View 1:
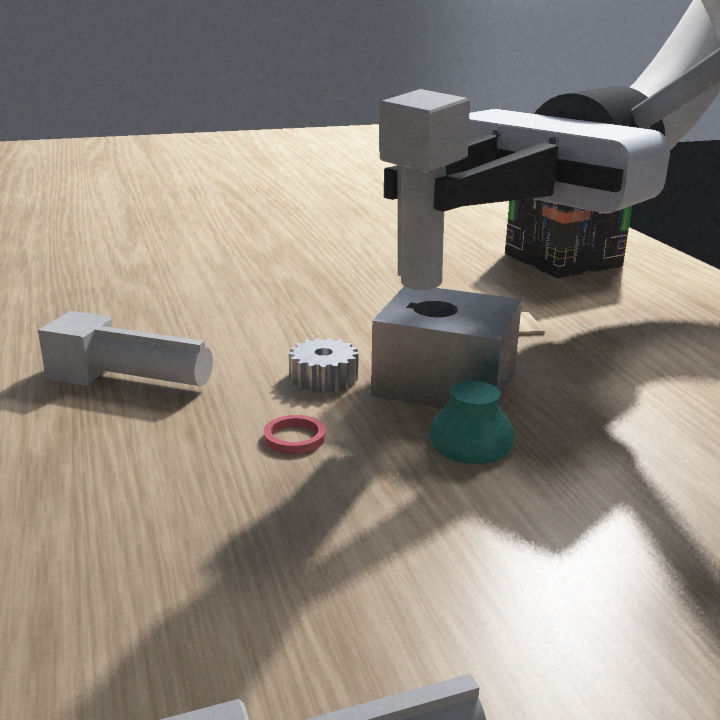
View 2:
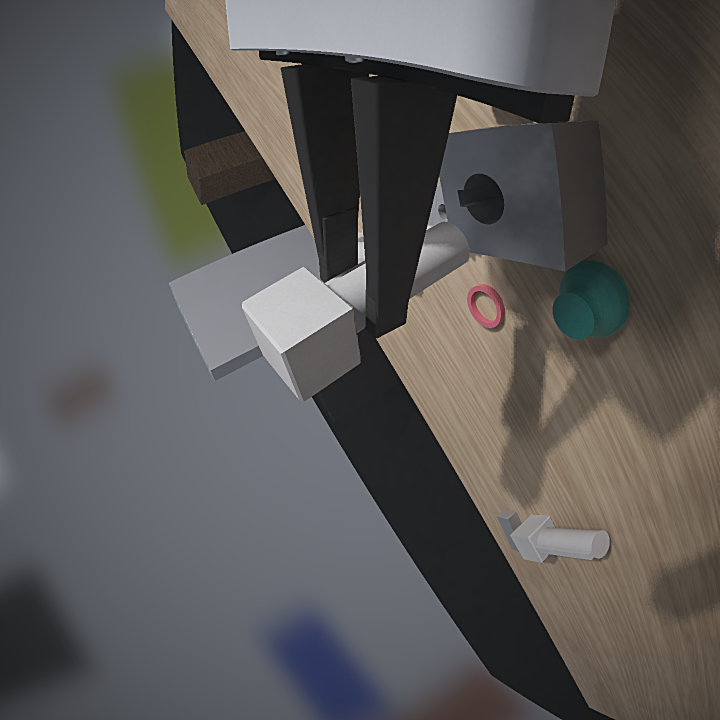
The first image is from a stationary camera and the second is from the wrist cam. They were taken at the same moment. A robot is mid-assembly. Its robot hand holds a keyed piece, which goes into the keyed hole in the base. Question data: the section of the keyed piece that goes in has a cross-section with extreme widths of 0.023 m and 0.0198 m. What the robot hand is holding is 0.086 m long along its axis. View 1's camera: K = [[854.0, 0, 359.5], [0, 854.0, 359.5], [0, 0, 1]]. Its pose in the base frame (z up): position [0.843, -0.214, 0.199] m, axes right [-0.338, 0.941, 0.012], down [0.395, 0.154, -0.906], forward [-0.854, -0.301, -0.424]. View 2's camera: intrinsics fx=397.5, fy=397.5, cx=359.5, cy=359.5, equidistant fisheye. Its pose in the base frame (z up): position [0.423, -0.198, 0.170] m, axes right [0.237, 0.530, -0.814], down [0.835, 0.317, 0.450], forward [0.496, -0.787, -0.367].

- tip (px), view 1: (421, 281)
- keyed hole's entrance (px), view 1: (435, 308)
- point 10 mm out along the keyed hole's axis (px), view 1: (436, 290)
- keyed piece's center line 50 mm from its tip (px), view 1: (423, 179)
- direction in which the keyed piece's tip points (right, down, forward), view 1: [0.02, 0.86, 0.51]
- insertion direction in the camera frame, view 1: [-0.01, 0.91, 0.42]
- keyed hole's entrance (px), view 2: (483, 199)
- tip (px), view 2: (451, 243)
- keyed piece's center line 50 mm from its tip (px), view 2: (355, 301)
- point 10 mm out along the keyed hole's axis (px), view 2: (467, 204)
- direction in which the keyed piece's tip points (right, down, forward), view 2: [0.78, -0.54, 0.31]
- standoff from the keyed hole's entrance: 19.2 mm
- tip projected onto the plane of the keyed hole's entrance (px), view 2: (481, 231)
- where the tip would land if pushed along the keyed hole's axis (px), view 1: (419, 318)
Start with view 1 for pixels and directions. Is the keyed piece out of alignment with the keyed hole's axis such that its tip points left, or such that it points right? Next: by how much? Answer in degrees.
right, 1°
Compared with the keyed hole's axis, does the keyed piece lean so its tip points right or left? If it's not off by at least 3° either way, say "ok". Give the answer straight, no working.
ok
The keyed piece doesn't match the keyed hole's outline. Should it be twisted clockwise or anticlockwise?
anticlockwise
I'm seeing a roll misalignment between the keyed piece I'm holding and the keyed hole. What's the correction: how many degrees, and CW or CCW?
23° CCW
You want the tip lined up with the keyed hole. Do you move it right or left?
right
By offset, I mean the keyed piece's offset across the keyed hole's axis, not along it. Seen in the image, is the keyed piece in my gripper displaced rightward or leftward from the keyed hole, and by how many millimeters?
Leftward, 7.5 mm
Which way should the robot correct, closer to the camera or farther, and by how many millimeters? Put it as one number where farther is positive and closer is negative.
+13.4 mm
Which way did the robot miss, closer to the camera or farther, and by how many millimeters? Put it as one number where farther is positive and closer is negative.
-13.4 mm
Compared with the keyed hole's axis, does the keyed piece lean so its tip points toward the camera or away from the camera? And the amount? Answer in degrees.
away, 6°
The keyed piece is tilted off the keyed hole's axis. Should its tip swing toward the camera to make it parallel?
yes
